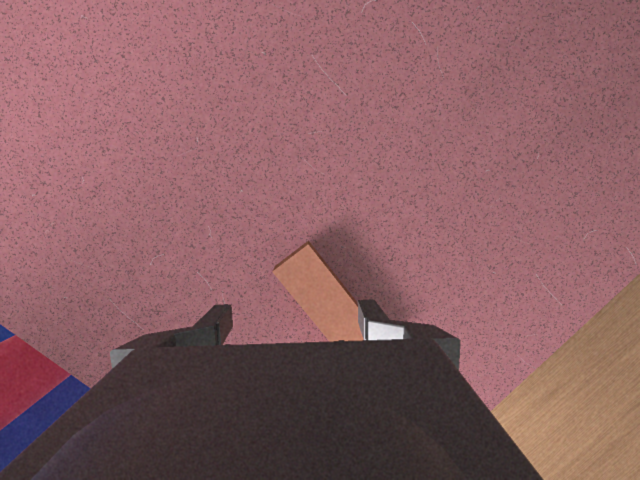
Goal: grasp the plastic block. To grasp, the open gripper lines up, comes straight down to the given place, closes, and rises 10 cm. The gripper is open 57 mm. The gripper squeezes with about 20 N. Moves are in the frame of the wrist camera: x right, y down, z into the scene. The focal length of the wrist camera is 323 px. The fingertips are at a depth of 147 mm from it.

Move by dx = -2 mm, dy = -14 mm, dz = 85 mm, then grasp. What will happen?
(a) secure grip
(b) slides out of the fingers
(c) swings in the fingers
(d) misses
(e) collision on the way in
a

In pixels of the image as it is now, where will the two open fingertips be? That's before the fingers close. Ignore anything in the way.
(261, 268) and (341, 265)

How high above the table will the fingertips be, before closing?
7 mm

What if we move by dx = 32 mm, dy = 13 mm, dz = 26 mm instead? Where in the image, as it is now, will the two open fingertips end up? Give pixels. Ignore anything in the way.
(306, 328) and (411, 324)

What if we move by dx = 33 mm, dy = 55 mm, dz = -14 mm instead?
(303, 457) and (441, 452)

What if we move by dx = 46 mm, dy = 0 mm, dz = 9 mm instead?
(332, 310) and (450, 307)

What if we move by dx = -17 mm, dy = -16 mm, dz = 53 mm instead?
(227, 269) and (320, 266)

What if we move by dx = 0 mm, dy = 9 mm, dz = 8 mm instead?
(236, 330) and (355, 326)

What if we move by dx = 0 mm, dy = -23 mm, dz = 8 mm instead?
(236, 263) and (355, 260)

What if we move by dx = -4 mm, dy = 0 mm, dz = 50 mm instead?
(247, 296) and (341, 293)
